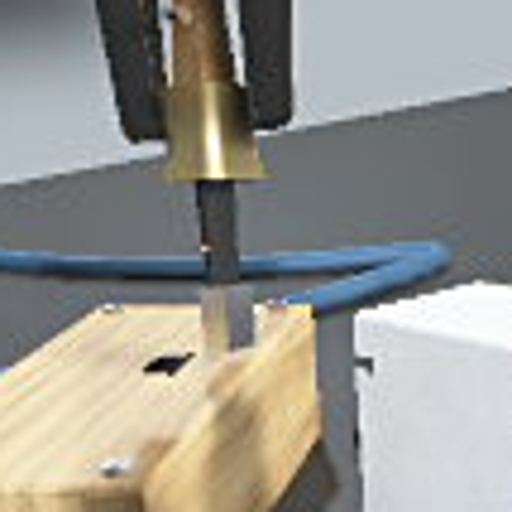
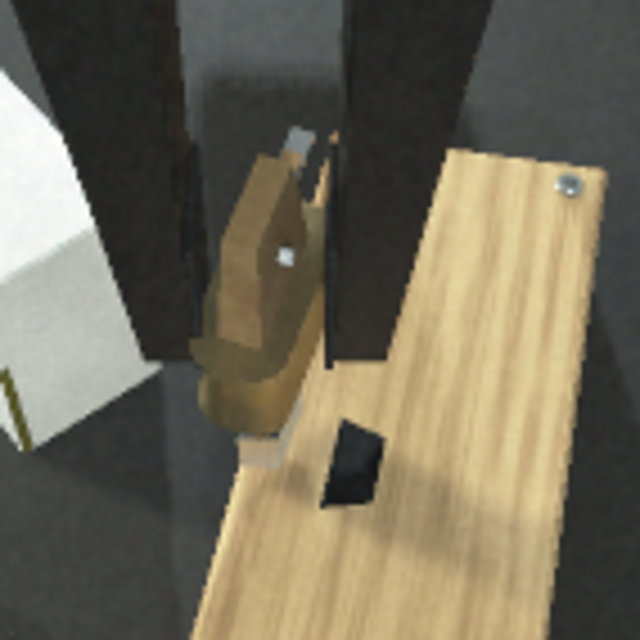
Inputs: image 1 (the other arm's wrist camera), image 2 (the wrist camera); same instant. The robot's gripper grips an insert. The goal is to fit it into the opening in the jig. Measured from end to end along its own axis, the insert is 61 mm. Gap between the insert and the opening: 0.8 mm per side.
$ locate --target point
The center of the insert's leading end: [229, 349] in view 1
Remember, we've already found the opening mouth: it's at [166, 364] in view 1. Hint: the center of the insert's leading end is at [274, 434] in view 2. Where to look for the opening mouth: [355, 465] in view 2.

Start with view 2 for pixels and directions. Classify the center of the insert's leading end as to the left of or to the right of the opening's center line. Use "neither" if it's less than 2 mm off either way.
left
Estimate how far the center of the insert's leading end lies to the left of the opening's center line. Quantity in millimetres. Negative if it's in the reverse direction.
+11.0
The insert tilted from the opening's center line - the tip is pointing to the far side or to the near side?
far side
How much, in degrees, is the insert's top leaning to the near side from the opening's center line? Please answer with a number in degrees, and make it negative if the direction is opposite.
+10
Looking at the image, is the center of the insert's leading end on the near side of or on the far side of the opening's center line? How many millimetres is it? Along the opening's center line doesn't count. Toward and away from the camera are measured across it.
far side, 4.0 mm
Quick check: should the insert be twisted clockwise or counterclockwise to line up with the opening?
counterclockwise
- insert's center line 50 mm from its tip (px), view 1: [203, 47]
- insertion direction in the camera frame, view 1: [0.07, 0.96, 0.25]
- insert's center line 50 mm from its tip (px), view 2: [261, 256]
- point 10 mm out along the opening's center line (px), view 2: [355, 426]
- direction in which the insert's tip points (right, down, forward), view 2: [0.02, 0.46, 0.89]
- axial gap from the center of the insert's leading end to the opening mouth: 2.7 mm
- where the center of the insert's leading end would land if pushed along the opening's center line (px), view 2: [275, 444]
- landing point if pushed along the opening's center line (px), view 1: [230, 365]
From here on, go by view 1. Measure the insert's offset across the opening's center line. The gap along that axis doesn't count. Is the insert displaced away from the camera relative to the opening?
No
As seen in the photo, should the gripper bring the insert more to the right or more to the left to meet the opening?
It should bring it more to the left.
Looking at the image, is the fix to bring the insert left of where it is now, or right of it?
The fix is to bring it left.
